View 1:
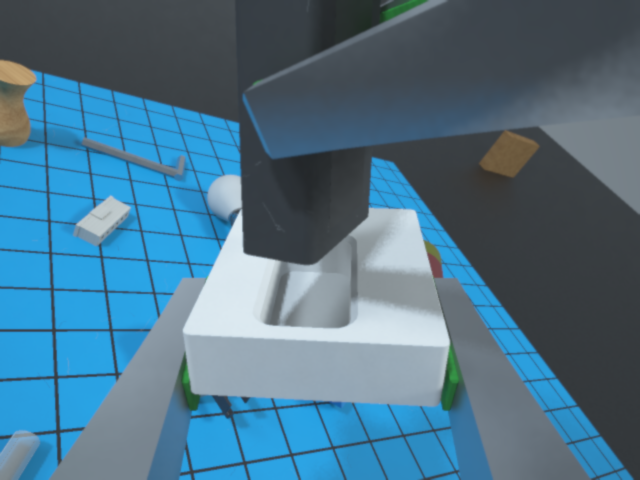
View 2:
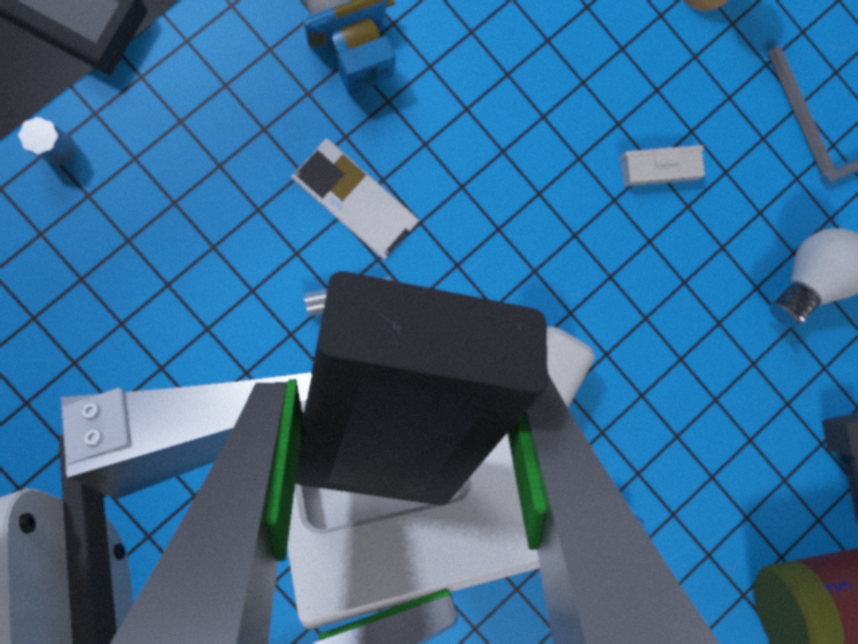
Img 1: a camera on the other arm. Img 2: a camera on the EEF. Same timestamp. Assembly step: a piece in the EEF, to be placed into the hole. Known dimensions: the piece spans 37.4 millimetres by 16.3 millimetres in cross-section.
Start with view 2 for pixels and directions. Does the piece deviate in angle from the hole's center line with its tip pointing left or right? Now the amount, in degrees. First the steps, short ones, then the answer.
Tip at (375, 462)
50 mm back along its center line: (422, 364)
If it were straight, that would be at (385, 369)
The difference has a component of 35.8 px right
At about 5.72 px/mm, that's 35.8 / 5.72 = 6.3 mm
Its back end leans asin(6.3 / 50) = 7° that way, so its tip points left
=> left, 7 deg
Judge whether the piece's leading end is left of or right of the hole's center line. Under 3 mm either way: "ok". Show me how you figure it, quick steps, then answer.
Tip at (375, 462), hole at (382, 473)
Gap along the axis ≈ 12.0 mm
Pushed straight in, it lands at (373, 477)
Its miss has a component of 8.2 px left
Scale that way ≈ 3.97 px/mm
Offset = 8.2 / 3.97 = 2.1 mm
=> ok
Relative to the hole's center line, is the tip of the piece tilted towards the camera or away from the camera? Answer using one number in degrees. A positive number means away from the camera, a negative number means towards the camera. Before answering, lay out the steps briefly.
Tip at (375, 462)
50 mm back along its center line: (422, 364)
If it were straight, that would be at (385, 369)
The difference has a component of 11.1 px away from the camera
At about 5.14 px/mm, that's 11.1 / 5.14 = 2.2 mm
Its back end leans asin(2.2 / 50) = 3° that way, so its tip points towards the camera
=> -3
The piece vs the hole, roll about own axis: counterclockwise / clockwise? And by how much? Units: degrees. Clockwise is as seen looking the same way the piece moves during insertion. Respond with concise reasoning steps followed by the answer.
Across its tip, its midline runs from (296, 450) to (451, 474)
Matched to the hole, that would run from (295, 476) to (448, 449)
So it's rolled about 19° clockwise
=> clockwise, 19 deg
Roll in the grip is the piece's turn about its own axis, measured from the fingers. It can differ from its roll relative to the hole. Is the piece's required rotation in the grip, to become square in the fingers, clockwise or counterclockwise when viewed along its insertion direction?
Counterclockwise
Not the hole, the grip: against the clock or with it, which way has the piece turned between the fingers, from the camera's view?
with
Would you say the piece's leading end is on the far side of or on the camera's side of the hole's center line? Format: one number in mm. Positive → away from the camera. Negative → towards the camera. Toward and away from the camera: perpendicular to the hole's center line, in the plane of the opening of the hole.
-1.2
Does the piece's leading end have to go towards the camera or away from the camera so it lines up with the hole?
away
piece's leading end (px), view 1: (312, 232)
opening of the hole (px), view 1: (310, 272)
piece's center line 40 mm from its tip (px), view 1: (315, 43)
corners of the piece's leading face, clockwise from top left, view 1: (238, 253), (312, 207), (370, 215), (312, 267)
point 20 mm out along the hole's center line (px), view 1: (311, 195)
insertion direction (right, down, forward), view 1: [-0.01, 0.89, 0.46]
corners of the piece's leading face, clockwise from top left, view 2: (302, 418), (453, 442), (449, 507), (289, 484)
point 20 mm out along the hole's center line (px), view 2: (386, 446)
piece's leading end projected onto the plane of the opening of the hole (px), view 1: (312, 277)
